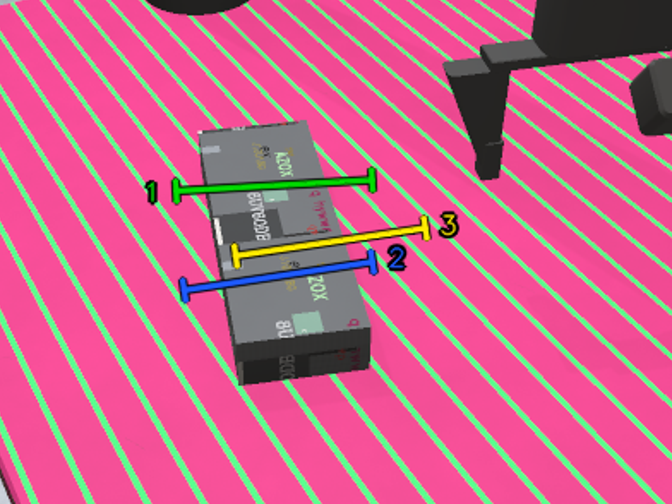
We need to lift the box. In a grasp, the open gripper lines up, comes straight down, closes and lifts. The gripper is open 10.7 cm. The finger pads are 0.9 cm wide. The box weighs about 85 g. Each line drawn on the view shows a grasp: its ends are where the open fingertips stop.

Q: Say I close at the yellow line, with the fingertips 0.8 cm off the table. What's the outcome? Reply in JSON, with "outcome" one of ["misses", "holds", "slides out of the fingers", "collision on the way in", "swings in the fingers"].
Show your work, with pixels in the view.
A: Open fingertips: (235, 255) and (425, 228)
Way in: a finger hits the box at (229, 219).
Answer: {"outcome": "collision on the way in"}
